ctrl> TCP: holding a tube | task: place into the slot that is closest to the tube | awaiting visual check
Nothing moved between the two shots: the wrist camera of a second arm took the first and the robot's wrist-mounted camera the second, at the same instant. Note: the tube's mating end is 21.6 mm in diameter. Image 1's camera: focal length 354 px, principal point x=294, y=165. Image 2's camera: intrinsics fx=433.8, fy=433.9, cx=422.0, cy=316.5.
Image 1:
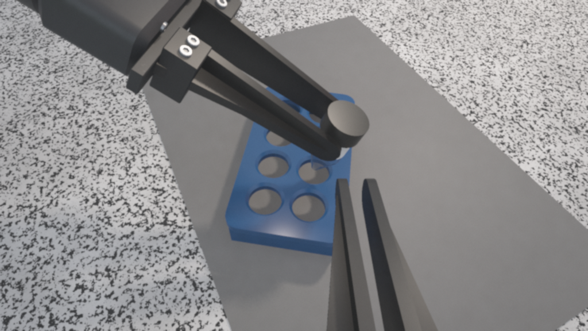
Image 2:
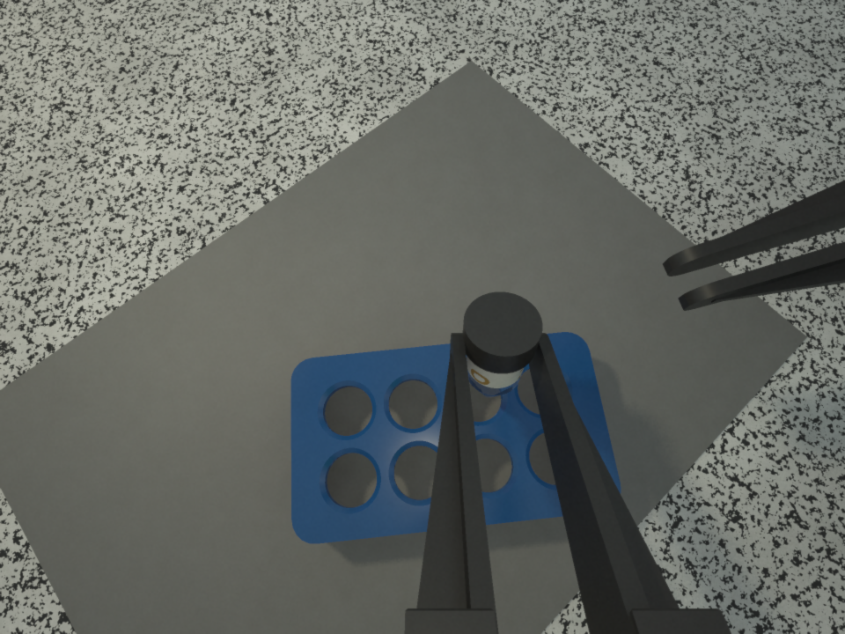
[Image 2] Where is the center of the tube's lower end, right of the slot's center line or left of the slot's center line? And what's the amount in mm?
3.6 mm right
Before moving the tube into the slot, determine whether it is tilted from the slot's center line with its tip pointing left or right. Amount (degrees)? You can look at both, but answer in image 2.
1° right
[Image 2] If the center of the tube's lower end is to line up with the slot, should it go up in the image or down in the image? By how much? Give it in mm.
0.6 mm down
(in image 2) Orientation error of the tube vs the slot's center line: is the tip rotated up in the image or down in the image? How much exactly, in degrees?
17° down
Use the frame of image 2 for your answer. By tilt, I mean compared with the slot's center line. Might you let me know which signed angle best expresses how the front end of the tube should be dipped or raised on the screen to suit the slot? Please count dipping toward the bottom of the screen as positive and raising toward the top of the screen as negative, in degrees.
-17°
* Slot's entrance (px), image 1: x=314, y=169
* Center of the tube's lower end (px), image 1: x=314, y=167
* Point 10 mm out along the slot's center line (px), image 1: x=315, y=160
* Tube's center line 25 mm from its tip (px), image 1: x=329, y=145
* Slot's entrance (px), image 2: x=478, y=395
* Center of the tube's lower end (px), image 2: x=488, y=391
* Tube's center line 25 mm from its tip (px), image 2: x=494, y=363
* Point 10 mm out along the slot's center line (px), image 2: x=480, y=392
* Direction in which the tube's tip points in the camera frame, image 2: [0.03, 0.58, 0.82]
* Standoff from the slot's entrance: 7.7 mm
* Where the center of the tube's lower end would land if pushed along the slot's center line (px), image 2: x=486, y=394
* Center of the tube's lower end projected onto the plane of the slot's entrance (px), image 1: x=314, y=173
